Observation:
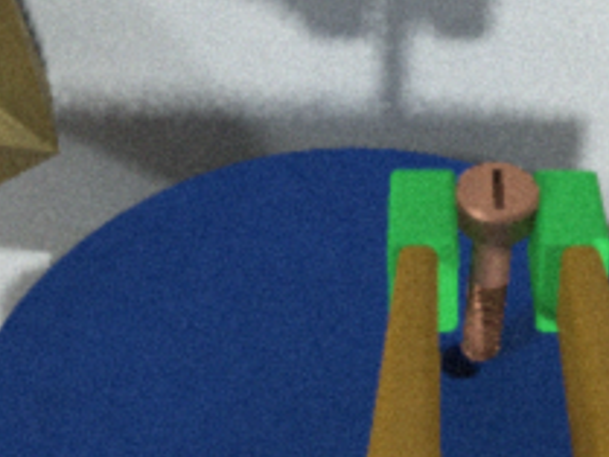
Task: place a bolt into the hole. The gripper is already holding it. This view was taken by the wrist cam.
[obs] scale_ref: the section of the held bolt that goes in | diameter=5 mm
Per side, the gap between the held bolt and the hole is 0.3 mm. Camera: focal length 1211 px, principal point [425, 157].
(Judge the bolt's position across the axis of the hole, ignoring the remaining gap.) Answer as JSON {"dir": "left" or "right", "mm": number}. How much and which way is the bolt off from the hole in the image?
{"dir": "right", "mm": 2}

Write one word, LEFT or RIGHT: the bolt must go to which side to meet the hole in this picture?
LEFT

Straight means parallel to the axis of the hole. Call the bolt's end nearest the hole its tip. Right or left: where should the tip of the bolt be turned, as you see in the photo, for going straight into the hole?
right

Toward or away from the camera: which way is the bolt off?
Away from the camera

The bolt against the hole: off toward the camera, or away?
away
